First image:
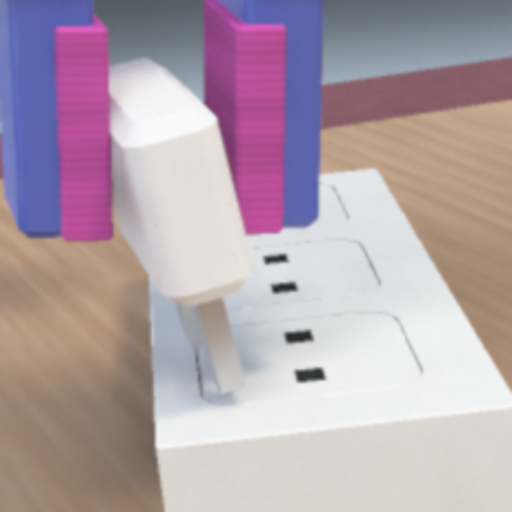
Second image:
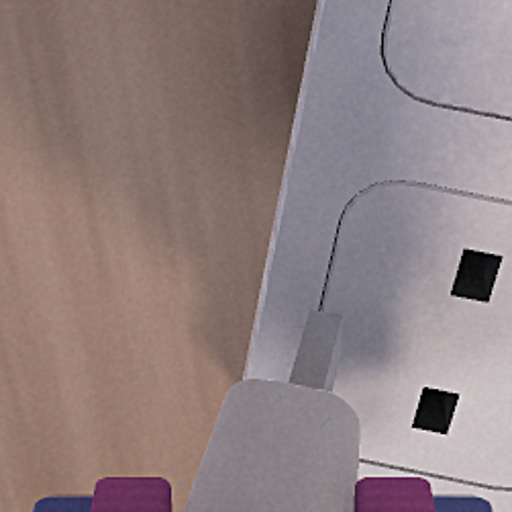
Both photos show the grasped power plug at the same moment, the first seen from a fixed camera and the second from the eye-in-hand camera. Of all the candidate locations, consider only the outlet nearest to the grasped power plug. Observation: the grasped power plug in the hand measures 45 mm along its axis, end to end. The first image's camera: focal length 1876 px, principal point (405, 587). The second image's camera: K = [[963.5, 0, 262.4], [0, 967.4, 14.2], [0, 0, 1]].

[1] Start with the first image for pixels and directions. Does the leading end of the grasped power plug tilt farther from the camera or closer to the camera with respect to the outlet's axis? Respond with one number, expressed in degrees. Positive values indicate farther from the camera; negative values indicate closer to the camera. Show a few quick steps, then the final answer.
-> If it were straight, the grasped power plug would be seen about 73° from end-on
It's seen about 68° from end-on
Its back end leans 73 - 68 = 5° closer to the camera, so its leading end points farther from the camera
=> 5
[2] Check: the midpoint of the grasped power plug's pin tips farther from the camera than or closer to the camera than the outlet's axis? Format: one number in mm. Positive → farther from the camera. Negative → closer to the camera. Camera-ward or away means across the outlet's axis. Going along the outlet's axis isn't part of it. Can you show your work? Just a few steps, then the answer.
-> The first image: leading end at (215, 363), outlet at (304, 355)
The second image: leading end at (325, 395), outlet at (455, 345)
Let g be the gap along the axis, d the offset away from the first image's camera, and s the offset to the right in the first image
s ≈ -14.7 mm
In the first image it looks 0.0 mm out along the axis: 0.96 g + 0.3 d + 0.01 s = 0.0
In the second image it looks 5.0 mm out along the axis: 0.65 g - 0.71 d + 0.27 s = 5.0
Solving: g = 3.2 mm, d = -9.7 mm
=> -9.7
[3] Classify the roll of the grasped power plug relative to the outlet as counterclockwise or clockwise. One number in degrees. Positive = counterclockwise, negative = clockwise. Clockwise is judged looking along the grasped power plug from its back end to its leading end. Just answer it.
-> 9
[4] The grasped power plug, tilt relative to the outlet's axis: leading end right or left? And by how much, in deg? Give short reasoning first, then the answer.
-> Leading end at (215, 363)
30 mm back along its center line: (167, 186)
If it were straight, that would be at (192, 178)
The difference has a component of 25.4 px left
At about 6.53 px/mm, that's 25.4 / 6.53 = 3.9 mm
Its back end leans asin(3.9 / 30) = 7° that way, so its leading end points right
=> Right, 7°
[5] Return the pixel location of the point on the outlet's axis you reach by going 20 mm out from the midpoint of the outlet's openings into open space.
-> (292, 237)
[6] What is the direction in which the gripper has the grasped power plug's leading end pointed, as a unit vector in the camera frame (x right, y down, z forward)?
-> [0.19, 0.85, 0.49]
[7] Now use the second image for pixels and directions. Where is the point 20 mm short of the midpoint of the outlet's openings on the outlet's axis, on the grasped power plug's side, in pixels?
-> (469, 472)
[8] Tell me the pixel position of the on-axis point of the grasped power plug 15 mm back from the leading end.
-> (300, 493)
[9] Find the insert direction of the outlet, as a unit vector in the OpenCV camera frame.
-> [0.10, -0.37, 0.92]
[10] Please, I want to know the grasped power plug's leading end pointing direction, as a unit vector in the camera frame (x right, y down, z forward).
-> [0.24, -0.41, 0.88]
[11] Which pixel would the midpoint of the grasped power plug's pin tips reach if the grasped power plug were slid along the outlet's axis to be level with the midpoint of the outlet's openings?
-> (326, 377)
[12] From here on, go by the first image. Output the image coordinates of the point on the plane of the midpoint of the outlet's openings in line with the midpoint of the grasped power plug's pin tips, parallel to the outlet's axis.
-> (217, 382)
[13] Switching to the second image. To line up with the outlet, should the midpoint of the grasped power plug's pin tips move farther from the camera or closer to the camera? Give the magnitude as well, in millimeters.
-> Closer, 5.5 mm
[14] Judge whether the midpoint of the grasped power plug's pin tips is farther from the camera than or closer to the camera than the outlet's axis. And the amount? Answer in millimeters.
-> Farther, 5.5 mm
